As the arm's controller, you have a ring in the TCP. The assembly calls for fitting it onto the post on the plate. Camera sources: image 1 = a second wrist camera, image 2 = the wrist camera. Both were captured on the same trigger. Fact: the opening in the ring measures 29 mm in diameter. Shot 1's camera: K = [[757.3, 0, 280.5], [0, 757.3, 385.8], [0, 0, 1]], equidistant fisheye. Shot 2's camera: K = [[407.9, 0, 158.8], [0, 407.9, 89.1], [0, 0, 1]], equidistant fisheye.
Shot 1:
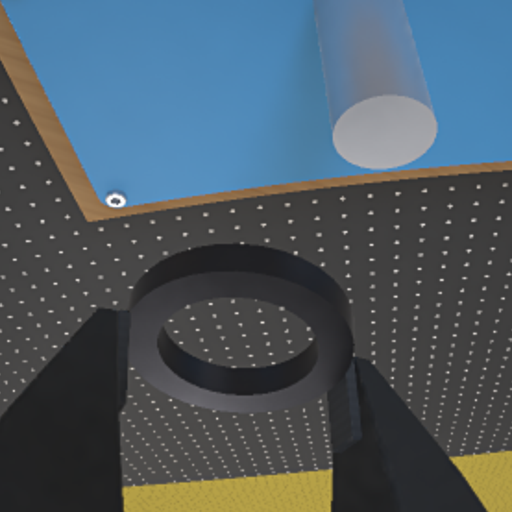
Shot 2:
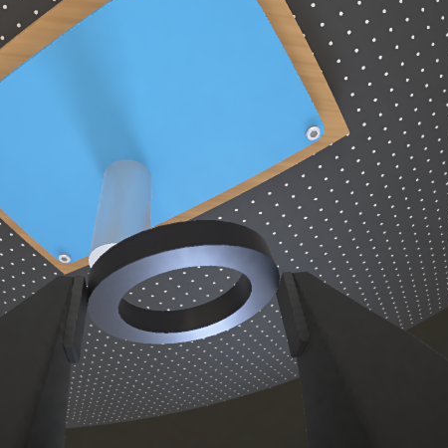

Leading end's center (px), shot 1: (240, 322)
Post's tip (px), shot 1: (385, 133)
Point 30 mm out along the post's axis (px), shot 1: (409, 262)
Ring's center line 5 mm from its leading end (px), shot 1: (238, 343)
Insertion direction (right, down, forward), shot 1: [-0.05, -0.90, 0.44]
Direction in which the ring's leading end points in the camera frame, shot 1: [0.03, -0.83, 0.56]
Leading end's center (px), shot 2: (181, 279)
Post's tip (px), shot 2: (119, 263)
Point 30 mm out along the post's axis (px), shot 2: (111, 343)
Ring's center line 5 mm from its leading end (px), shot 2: (185, 298)
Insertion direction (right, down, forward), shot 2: [0.00, -0.43, 0.90]
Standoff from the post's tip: 29 mm
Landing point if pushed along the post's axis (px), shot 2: (176, 197)
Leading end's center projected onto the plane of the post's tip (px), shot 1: (236, 200)
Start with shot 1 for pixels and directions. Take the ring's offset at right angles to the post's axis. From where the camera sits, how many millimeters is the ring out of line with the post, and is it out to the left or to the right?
30 mm, to the left
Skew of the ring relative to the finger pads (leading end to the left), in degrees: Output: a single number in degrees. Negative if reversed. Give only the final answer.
-8
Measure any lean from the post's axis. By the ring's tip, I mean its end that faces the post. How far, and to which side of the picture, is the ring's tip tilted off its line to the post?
4° to the right
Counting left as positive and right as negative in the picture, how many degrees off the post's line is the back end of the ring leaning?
4°
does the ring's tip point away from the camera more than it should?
yes
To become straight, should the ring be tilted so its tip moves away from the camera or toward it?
It should be tilted so its tip moves toward the camera.
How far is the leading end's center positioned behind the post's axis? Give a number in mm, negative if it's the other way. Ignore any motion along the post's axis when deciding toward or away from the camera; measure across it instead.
15
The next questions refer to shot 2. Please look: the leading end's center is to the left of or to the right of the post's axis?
Right
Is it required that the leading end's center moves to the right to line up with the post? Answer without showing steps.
No
